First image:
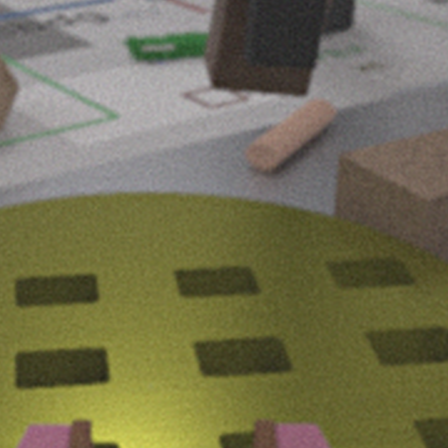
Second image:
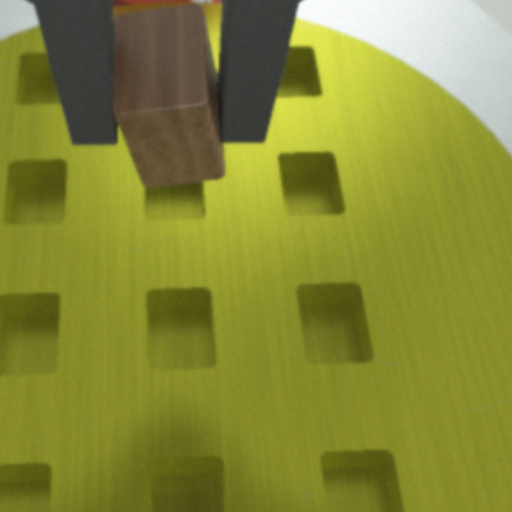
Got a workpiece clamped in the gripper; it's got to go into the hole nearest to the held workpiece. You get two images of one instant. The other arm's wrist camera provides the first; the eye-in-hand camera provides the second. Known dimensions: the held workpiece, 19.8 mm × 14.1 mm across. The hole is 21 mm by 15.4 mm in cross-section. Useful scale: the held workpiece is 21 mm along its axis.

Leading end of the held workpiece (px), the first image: [254, 77]
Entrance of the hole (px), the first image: [242, 356]
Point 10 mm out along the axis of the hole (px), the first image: [243, 318]
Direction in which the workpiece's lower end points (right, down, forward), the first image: [-0.14, 0.82, 0.55]
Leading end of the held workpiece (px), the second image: [181, 134]
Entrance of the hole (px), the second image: [180, 327]
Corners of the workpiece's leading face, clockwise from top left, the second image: [141, 93], [220, 84], [226, 179], [141, 188]
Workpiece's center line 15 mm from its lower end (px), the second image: [166, 80]
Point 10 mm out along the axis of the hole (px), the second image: [180, 305]
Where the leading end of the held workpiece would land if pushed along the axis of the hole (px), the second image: [181, 327]
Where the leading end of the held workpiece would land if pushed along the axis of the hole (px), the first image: [242, 355]
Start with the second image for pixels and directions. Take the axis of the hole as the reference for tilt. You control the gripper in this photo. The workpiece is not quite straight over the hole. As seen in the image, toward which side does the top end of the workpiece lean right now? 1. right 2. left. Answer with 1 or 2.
2
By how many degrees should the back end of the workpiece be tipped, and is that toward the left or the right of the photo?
10°, toward the right.
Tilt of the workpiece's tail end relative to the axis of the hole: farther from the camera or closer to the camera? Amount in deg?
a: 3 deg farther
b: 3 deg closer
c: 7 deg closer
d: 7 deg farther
c
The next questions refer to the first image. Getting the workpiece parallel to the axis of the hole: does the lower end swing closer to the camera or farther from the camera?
Closer
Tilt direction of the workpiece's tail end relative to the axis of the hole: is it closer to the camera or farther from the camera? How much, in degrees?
8 deg closer
